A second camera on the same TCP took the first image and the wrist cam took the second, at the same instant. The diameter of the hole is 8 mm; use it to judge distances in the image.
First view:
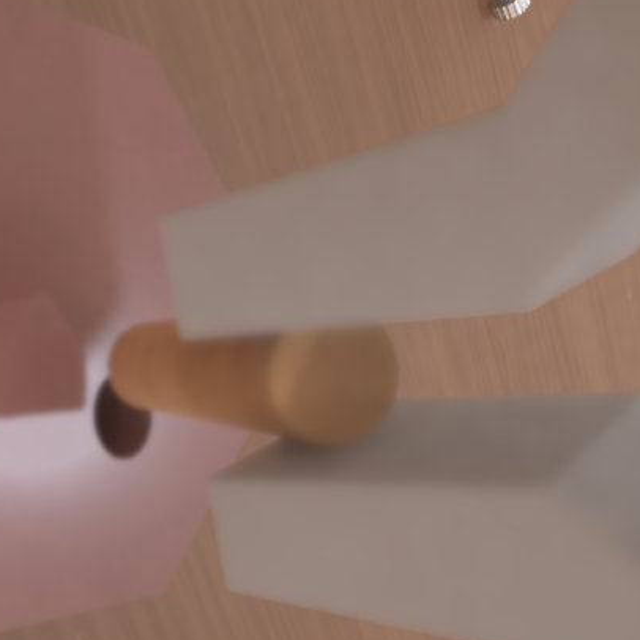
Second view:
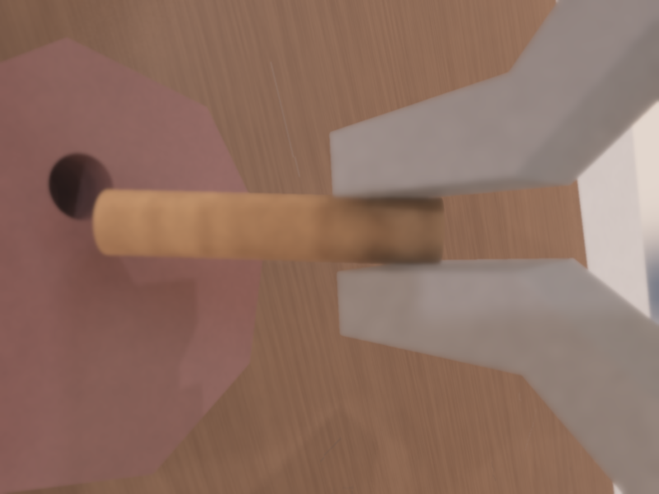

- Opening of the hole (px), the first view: (123, 415)
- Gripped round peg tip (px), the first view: (149, 365)
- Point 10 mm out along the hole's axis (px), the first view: (213, 412)
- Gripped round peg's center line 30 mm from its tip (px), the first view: (283, 372)
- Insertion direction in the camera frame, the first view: [-0.78, 0.02, 0.62]
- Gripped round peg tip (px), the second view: (108, 222)
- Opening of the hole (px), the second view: (82, 186)
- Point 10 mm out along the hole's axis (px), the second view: (130, 178)
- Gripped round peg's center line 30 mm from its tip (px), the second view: (373, 229)
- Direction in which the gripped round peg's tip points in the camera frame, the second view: [-1.00, -0.03, 0.06]
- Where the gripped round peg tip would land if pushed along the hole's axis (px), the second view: (88, 224)
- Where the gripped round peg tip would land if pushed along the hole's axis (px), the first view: (110, 368)
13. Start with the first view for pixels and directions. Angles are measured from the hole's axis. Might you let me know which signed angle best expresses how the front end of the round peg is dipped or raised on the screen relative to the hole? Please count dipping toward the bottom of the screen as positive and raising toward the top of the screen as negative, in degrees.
-3°
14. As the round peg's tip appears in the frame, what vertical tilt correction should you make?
Tip tilted down
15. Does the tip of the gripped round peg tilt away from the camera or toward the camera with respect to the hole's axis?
Away
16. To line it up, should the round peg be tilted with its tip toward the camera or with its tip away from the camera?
Tilt it 35° with its tip toward the camera.
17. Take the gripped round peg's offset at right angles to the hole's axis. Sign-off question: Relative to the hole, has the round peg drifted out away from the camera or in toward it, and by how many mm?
In toward the camera, 1.4 mm
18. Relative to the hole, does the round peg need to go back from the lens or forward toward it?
Back from the lens, 1.4 mm.
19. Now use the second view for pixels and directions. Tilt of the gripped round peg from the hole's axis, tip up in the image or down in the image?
Up
